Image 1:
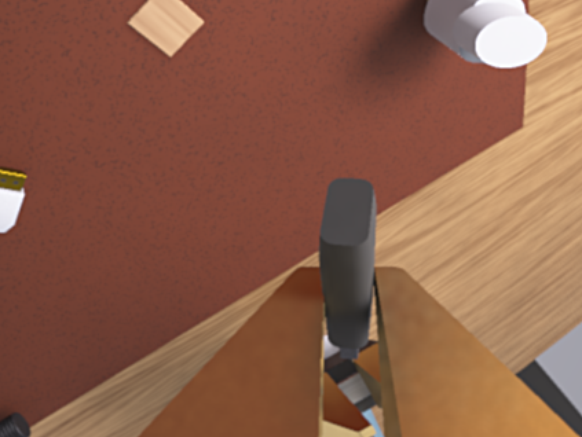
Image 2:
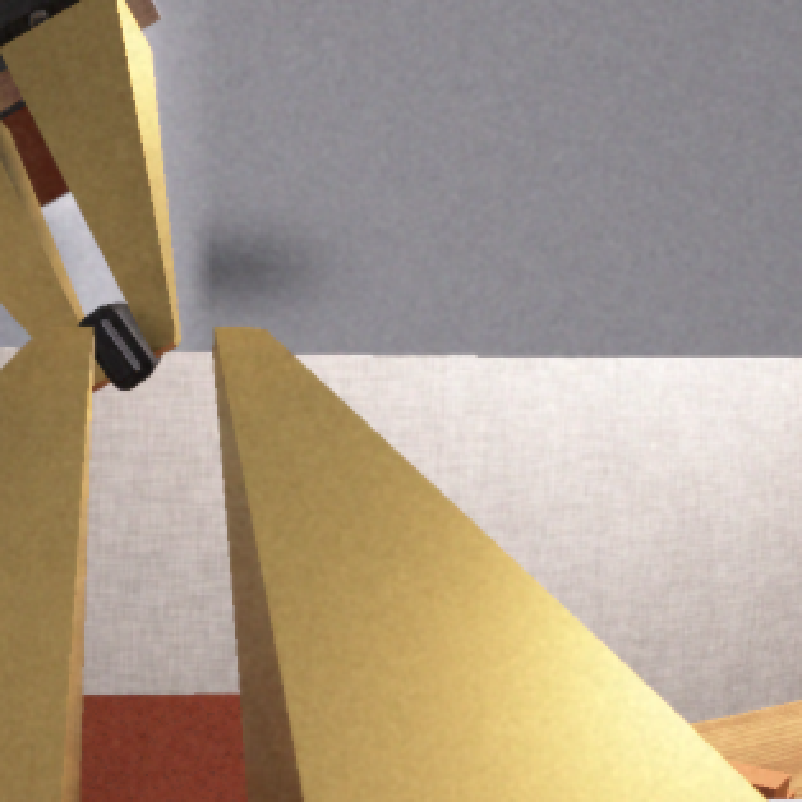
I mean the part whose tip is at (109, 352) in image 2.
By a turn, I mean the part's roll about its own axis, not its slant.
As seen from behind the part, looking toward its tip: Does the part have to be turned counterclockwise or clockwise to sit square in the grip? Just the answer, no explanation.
Counterclockwise

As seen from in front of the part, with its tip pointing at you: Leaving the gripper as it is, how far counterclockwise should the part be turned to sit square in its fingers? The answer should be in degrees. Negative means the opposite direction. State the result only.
-7
